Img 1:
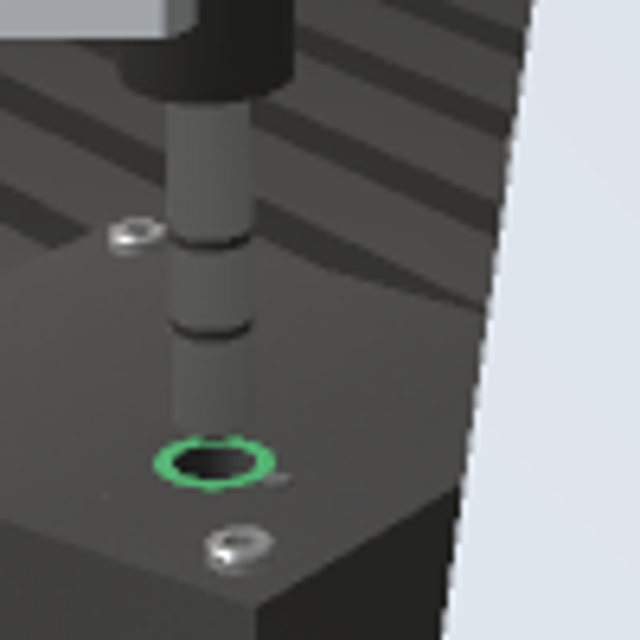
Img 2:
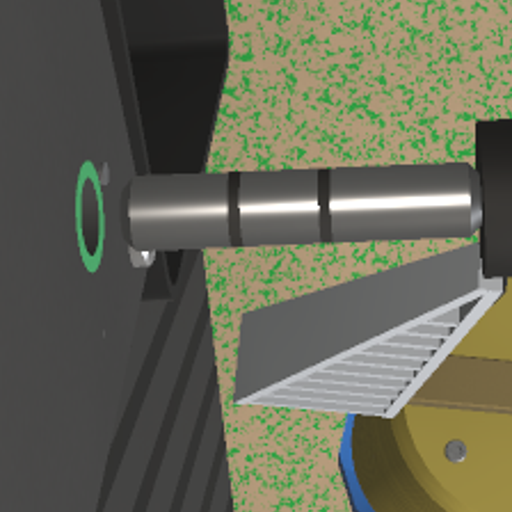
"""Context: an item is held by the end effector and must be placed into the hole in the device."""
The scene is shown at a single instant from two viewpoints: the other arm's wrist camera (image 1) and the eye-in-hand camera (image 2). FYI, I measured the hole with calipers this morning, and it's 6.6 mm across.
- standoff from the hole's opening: 3.0 mm
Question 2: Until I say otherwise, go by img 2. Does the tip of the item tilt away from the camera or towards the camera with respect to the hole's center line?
towards
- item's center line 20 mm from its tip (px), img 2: (361, 204)
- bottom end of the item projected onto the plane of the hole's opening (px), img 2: (89, 216)
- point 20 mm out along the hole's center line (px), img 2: (325, 200)
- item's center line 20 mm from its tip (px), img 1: (209, 193)
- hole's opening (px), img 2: (89, 216)
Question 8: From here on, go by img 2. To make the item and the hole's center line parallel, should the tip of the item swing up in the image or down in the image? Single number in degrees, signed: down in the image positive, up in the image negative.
1
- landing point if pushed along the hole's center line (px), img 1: (215, 462)
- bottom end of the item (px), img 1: (214, 428)
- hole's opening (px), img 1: (215, 462)
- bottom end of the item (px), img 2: (124, 214)
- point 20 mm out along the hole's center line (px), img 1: (212, 224)
